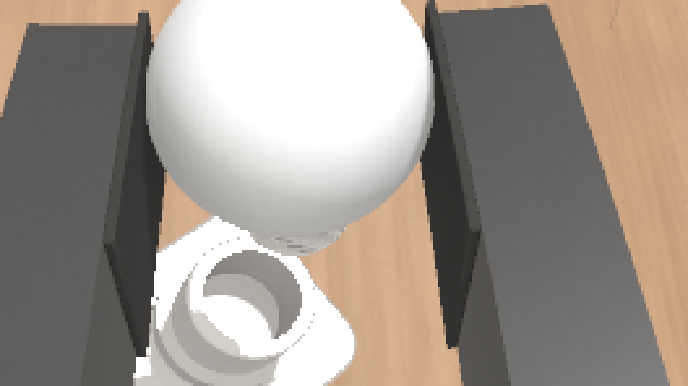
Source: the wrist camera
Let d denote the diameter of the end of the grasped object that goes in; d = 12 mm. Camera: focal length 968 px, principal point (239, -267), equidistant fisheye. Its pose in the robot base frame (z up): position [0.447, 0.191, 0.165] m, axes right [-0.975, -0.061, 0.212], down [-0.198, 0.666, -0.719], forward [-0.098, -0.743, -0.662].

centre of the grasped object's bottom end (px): (295, 205)
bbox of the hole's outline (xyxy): [202, 250, 302, 343]
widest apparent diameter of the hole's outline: 100 px
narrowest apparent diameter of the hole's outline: 92 px
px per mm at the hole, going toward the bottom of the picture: 7.2
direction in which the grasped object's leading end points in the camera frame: [0.06, 0.74, 0.67]
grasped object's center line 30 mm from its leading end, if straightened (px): (396, 75)
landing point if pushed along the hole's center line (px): (233, 279)

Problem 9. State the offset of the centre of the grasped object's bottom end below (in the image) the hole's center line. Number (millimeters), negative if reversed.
-2.2

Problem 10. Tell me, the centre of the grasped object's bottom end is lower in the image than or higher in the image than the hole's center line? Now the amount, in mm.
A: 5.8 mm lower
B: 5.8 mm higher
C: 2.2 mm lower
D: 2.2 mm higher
D

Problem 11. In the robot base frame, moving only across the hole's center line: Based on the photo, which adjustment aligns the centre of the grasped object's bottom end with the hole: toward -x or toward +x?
-x

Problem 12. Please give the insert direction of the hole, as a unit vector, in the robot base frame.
[0.00, 0.00, -1.00]
